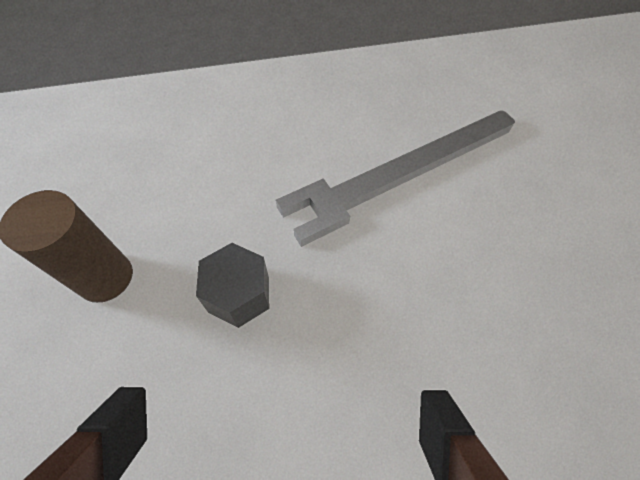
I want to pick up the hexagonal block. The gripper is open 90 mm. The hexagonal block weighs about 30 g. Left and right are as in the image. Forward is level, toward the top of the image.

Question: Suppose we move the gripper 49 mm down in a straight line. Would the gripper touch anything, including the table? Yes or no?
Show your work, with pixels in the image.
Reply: Path of the gripper's tip: [283, 415] to [291, 425]
Height above the table: 86 mm to 37 mm
Nothing is in the way.
Answer: No
